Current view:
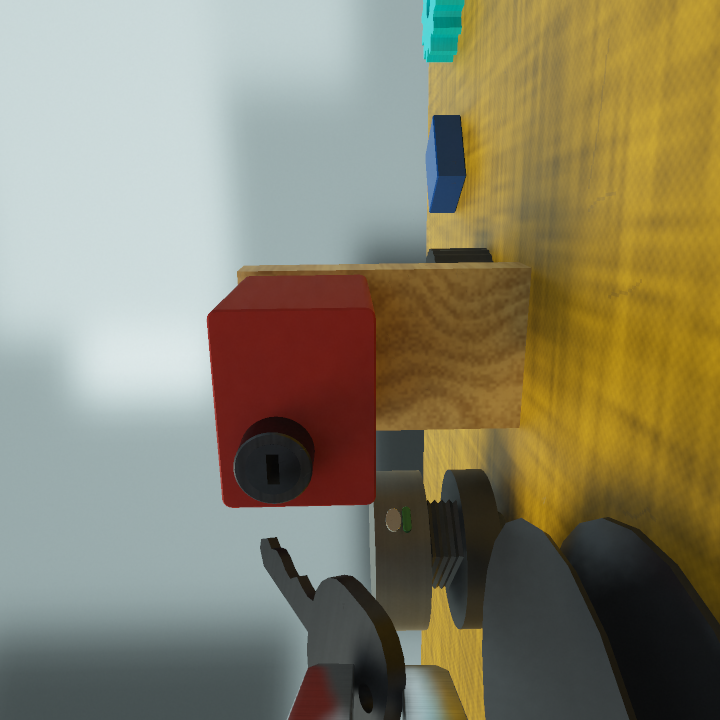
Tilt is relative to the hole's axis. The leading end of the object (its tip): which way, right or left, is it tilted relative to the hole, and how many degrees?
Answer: Left, 28°
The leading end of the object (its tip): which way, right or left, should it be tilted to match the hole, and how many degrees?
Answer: Right, 28°
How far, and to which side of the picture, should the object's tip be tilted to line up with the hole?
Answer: 28° to the right
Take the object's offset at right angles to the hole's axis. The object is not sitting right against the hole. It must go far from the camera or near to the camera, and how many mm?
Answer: Near to the camera, by 8.4 mm.
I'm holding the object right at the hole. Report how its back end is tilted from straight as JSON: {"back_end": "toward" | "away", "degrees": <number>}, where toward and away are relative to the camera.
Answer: {"back_end": "toward", "degrees": 8}
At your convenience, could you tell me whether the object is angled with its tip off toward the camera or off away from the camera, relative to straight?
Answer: Away
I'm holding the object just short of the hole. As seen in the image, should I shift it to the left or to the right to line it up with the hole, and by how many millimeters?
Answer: To the left, 2.0 mm
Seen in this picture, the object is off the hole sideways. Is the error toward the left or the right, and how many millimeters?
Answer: Toward the right, 2.0 mm
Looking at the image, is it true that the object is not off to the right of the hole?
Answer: No
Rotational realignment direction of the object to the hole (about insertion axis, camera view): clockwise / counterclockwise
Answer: counterclockwise
